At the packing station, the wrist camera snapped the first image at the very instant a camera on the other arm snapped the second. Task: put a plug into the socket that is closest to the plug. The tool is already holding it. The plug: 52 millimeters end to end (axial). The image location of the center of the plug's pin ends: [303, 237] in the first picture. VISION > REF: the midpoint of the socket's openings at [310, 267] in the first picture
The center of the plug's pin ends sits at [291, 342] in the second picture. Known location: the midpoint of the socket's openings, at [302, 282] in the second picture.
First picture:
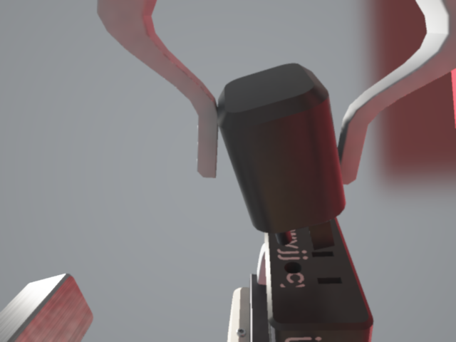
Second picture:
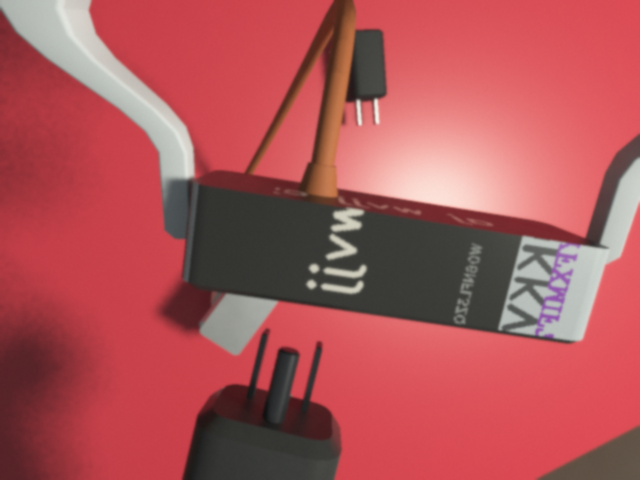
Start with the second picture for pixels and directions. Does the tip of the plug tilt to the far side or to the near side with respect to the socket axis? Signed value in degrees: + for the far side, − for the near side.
11

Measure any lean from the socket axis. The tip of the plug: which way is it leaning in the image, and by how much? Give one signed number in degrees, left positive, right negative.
-4°

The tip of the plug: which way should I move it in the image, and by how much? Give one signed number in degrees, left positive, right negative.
4°

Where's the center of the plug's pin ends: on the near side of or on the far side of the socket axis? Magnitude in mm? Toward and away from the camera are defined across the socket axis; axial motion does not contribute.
near side, 2 mm

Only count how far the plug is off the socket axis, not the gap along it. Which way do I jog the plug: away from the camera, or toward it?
away

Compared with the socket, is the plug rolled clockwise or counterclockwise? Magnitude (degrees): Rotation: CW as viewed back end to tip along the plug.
counterclockwise, 4°

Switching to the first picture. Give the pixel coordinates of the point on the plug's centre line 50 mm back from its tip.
[266, 92]

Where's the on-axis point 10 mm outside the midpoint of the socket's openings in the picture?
[310, 243]

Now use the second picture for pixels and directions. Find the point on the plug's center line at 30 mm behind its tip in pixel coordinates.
[259, 473]

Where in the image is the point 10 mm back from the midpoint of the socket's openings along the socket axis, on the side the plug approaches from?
[296, 324]

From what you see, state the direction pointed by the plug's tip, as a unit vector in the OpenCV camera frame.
[0.24, -0.97, -0.03]

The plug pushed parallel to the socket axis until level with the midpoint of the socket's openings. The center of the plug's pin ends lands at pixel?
[300, 285]

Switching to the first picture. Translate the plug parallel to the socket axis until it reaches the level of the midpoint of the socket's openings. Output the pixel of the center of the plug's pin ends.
[303, 268]

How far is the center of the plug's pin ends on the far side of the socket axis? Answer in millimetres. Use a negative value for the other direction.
-1
